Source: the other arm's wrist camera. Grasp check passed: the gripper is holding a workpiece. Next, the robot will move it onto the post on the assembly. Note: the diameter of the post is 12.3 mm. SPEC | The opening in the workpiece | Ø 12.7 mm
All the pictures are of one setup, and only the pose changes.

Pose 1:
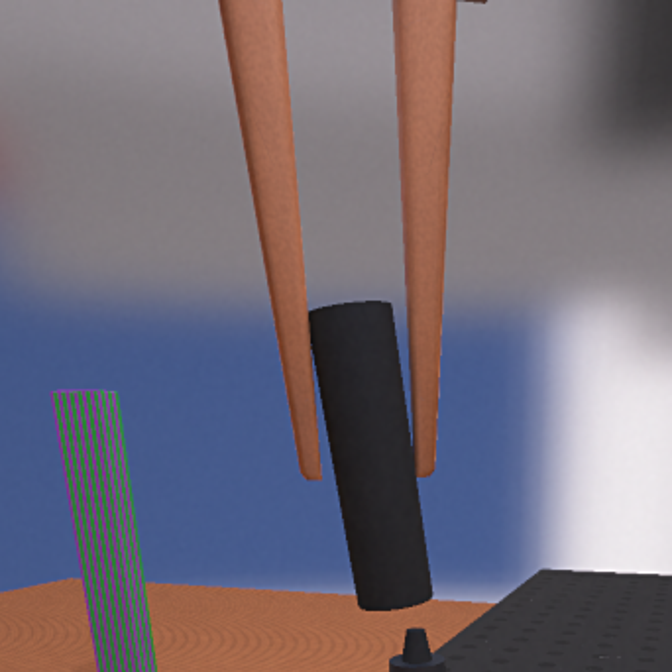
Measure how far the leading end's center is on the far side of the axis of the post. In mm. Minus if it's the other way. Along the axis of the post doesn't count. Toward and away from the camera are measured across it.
10.7

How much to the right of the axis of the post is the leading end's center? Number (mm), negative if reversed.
-3.6

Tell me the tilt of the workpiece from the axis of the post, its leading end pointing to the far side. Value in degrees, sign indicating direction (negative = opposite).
1
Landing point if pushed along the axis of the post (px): (396, 618)

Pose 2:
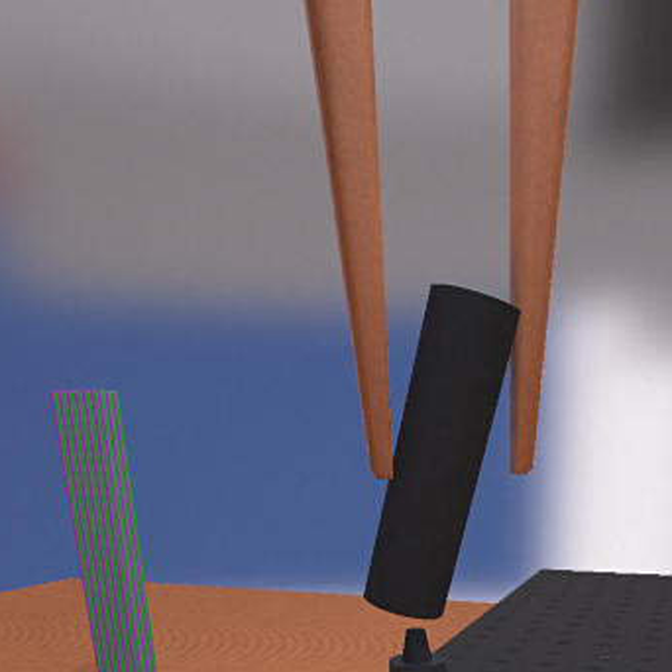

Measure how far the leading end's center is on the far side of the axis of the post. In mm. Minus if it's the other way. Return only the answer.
-0.3

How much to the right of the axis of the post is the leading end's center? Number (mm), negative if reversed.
-2.2

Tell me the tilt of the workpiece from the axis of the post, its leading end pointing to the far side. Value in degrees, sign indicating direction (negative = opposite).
2
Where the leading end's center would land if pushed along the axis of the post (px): (404, 630)

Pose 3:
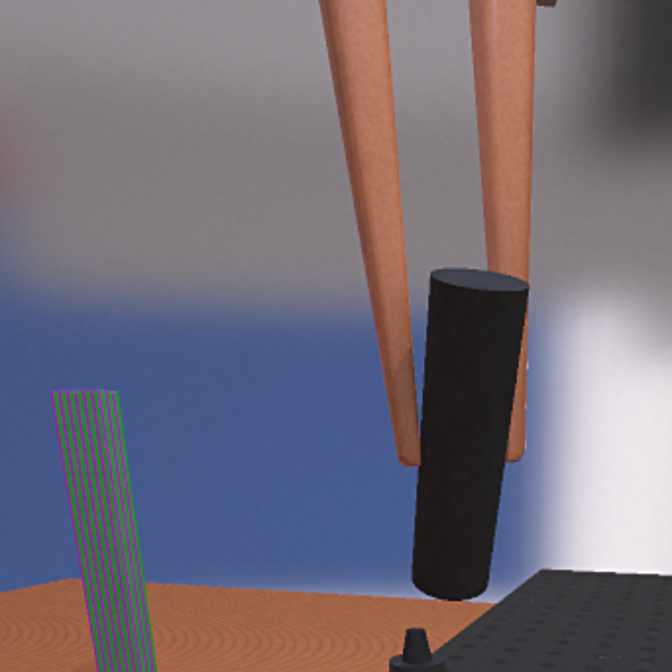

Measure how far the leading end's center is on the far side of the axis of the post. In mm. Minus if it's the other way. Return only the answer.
8.3

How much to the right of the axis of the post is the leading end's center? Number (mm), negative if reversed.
7.2

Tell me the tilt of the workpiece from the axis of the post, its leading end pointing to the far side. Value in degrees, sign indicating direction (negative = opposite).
21
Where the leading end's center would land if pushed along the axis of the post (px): (450, 619)

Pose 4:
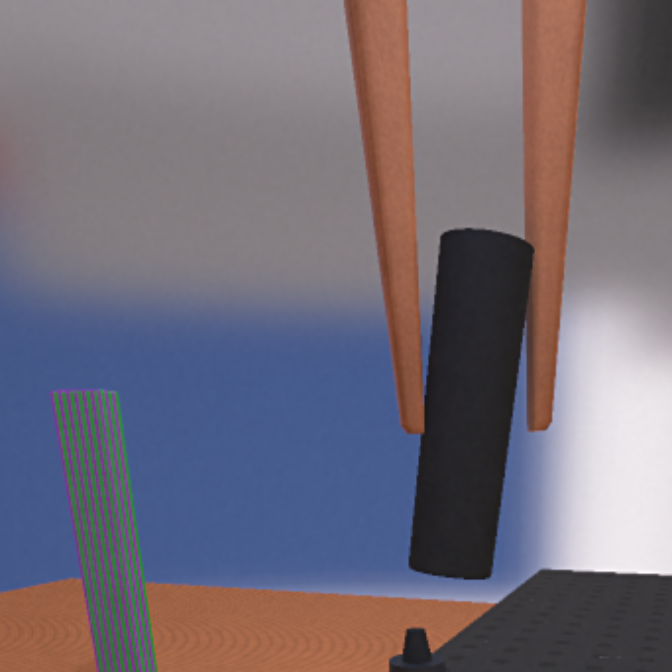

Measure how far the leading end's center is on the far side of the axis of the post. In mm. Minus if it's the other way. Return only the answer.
-2.7

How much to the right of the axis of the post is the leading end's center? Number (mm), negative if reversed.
6.9

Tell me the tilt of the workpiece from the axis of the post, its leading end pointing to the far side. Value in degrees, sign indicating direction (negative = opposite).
-2
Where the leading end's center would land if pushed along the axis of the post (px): (451, 631)

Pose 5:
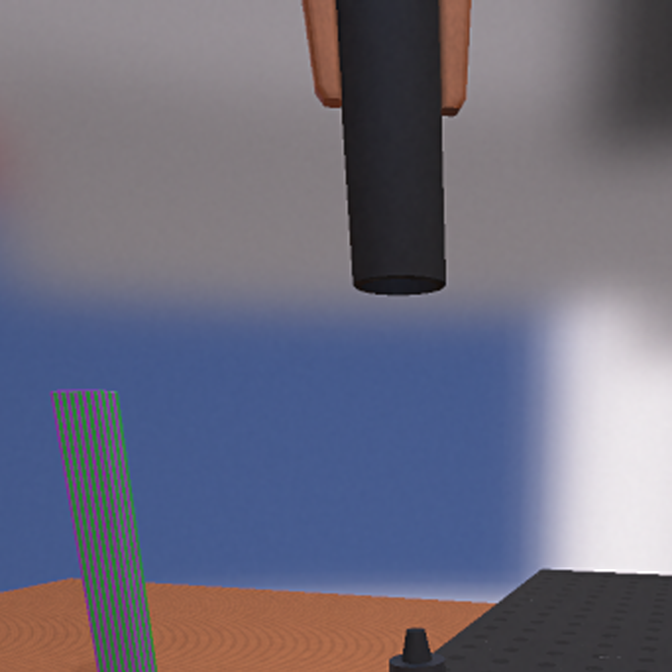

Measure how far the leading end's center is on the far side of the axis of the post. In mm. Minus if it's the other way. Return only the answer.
0.0

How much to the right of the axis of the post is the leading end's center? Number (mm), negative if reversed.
0.0

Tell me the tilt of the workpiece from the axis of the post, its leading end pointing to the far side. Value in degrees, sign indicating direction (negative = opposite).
0
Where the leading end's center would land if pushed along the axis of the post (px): (415, 629)

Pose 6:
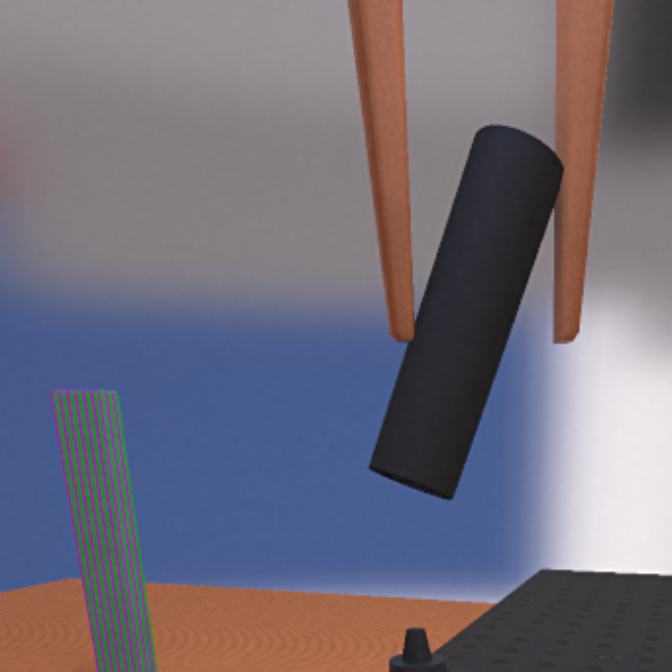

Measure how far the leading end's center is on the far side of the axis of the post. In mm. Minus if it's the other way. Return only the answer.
-5.7

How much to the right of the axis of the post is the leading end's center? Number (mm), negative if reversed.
0.3

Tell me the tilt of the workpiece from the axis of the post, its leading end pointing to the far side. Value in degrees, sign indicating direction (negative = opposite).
-7
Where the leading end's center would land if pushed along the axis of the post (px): (417, 636)

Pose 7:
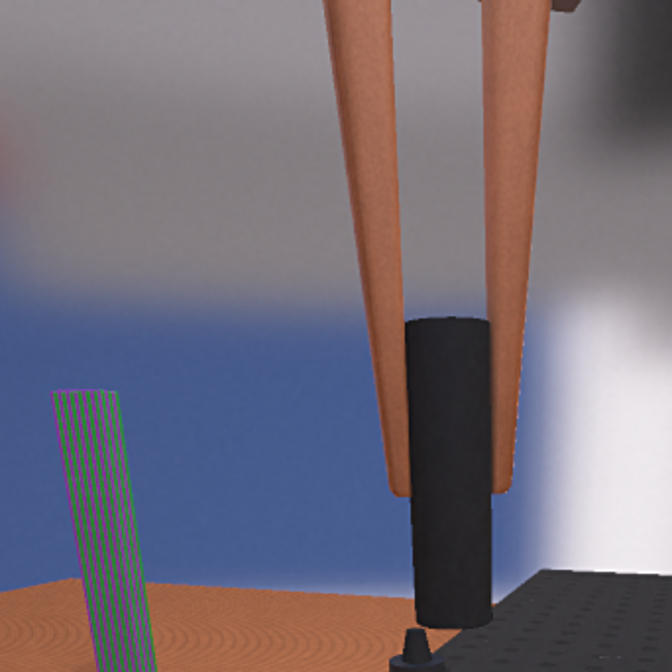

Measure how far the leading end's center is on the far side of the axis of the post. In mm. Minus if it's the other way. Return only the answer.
5.7

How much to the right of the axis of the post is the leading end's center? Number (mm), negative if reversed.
7.7

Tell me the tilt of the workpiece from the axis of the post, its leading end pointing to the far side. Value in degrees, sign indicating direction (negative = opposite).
0
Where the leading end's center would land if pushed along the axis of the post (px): (454, 621)

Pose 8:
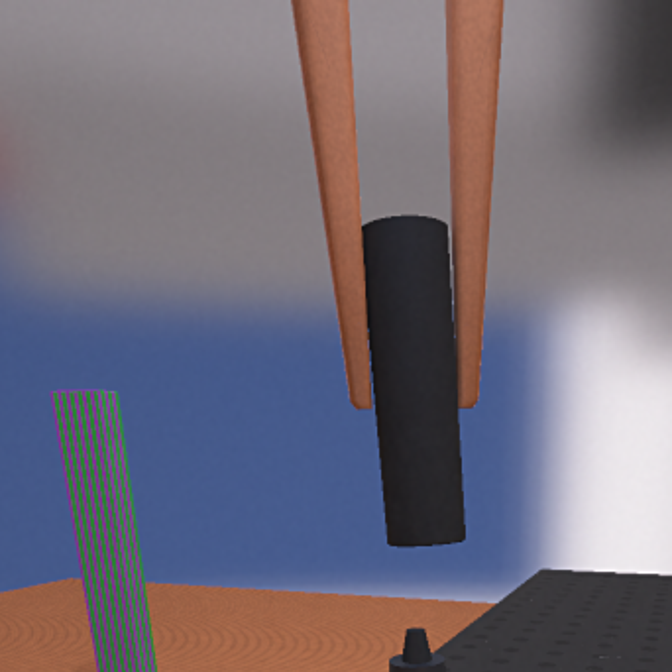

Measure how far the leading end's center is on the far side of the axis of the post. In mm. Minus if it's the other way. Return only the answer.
8.1

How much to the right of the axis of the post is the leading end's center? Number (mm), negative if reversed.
3.0

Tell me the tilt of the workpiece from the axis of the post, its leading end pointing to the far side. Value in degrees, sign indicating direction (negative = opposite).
-2
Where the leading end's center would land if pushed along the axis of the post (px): (429, 619)
